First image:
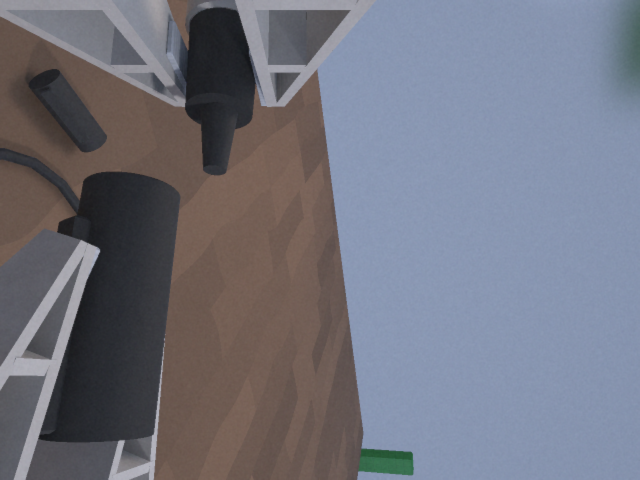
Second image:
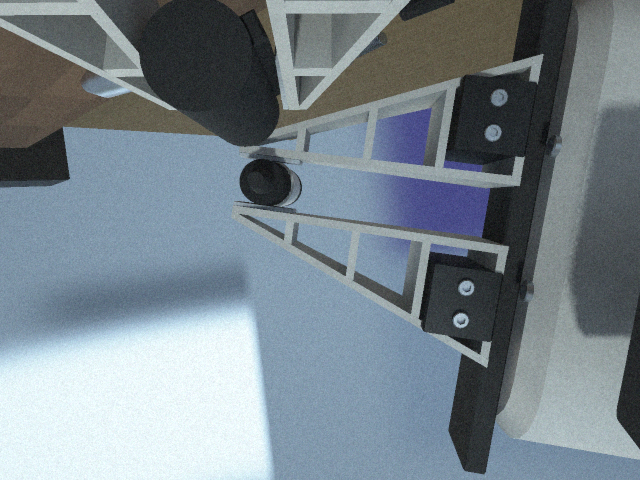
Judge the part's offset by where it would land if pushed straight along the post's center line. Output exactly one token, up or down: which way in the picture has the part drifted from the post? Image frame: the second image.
up
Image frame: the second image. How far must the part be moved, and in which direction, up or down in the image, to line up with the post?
15 mm down
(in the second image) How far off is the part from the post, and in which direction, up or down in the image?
15 mm up
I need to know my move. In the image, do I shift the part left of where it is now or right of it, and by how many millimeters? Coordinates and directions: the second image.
Right of it, 2 mm
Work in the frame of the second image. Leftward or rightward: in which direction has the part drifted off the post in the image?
Leftward
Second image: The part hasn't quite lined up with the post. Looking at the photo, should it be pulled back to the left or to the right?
It should be pulled back to the right.
